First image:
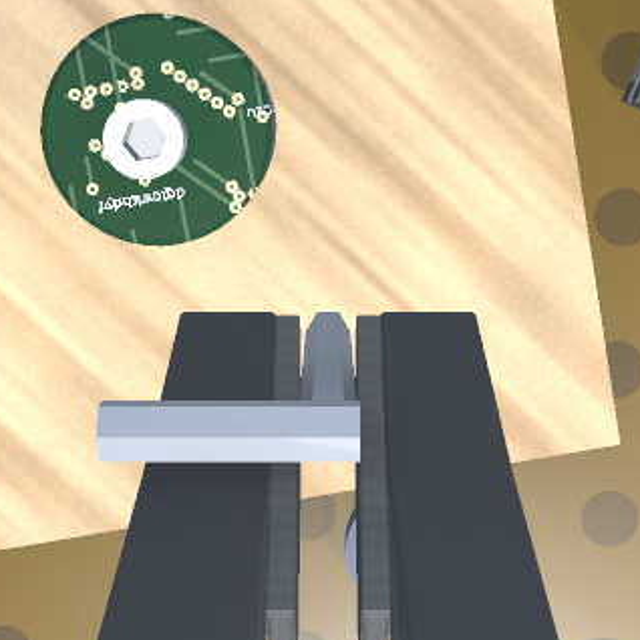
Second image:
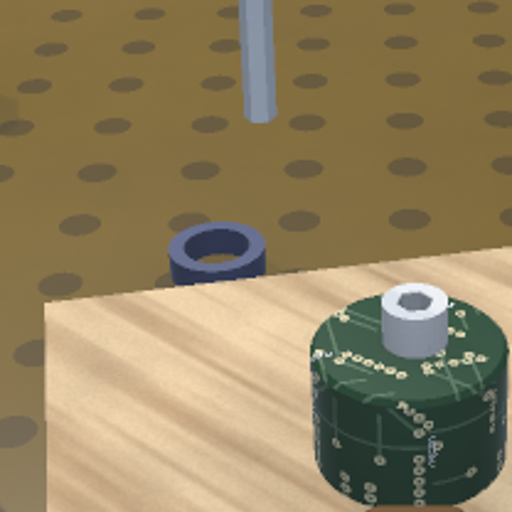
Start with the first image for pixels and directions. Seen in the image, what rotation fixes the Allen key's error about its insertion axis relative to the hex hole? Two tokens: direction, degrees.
anticlockwise 10

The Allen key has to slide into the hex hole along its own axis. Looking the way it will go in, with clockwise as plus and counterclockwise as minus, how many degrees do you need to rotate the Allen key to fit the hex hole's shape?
-10°

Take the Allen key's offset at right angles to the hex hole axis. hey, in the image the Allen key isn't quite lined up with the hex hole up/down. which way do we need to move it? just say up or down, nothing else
up

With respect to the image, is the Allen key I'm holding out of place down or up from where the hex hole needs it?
down

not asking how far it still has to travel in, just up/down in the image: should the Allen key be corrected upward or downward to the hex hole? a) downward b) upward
b

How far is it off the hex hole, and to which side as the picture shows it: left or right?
26 mm to the right

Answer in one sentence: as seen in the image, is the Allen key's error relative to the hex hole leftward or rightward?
Its error is rightward.
